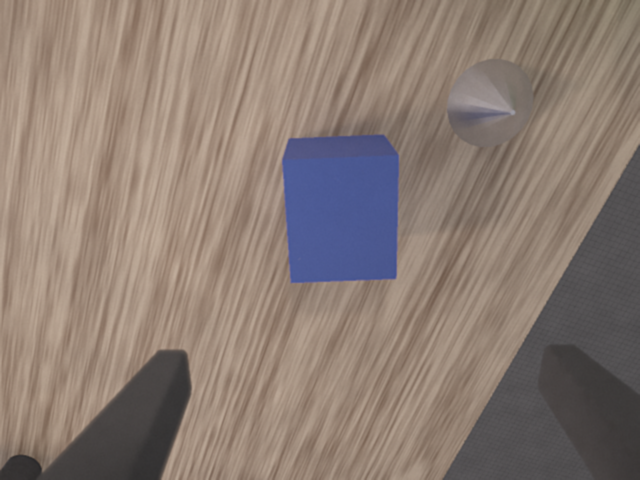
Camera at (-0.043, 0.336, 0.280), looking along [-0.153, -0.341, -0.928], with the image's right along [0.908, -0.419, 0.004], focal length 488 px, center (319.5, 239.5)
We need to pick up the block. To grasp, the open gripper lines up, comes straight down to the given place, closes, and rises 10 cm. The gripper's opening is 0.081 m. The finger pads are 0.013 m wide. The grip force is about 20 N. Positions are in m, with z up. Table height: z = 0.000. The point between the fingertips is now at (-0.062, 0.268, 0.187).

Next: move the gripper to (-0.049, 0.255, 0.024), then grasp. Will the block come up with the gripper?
No
